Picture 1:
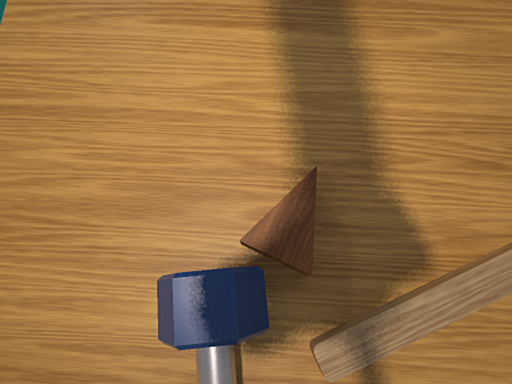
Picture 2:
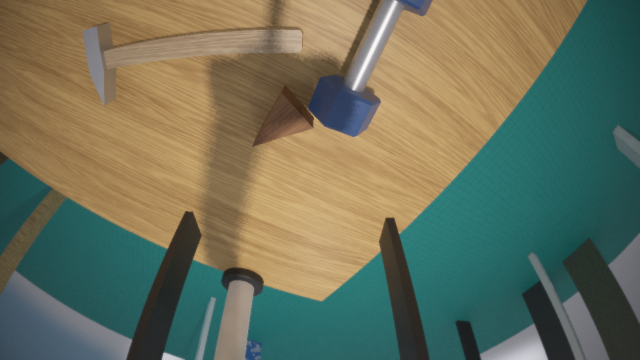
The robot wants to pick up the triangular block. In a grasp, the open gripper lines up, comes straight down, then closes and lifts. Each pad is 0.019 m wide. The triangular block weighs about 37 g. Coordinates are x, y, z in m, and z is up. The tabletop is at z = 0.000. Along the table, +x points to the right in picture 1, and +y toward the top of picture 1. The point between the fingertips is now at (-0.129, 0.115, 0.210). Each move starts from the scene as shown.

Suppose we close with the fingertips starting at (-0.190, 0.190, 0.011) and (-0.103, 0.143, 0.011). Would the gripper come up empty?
Yes

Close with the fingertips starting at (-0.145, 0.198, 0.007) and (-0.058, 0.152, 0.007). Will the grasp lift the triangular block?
Yes.

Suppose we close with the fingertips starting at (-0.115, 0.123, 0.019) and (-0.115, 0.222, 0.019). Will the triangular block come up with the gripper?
No.

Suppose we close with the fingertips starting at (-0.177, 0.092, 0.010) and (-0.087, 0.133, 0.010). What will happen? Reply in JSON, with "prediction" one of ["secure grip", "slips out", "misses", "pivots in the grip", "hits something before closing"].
{"prediction": "hits something before closing"}

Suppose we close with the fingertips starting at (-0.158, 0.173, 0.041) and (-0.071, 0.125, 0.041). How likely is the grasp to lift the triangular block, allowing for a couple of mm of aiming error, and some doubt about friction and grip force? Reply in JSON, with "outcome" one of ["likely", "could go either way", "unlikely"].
{"outcome": "unlikely"}

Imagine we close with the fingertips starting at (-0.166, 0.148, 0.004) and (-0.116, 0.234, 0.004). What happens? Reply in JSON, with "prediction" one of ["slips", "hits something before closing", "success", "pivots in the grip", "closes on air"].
{"prediction": "closes on air"}
